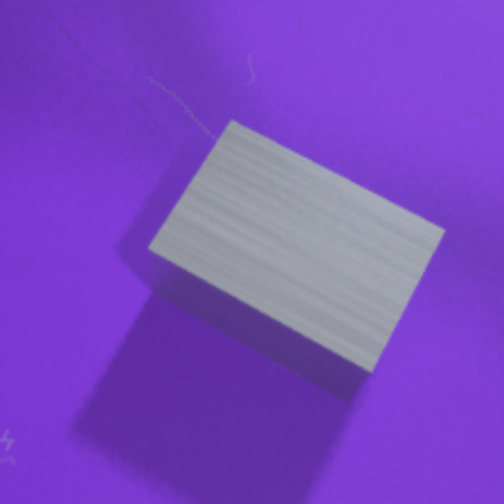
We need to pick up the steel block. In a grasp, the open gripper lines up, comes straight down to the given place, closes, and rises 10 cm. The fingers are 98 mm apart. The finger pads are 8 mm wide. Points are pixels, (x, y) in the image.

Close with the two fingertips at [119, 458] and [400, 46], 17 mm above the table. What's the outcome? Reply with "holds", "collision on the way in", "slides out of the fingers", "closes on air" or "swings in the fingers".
holds
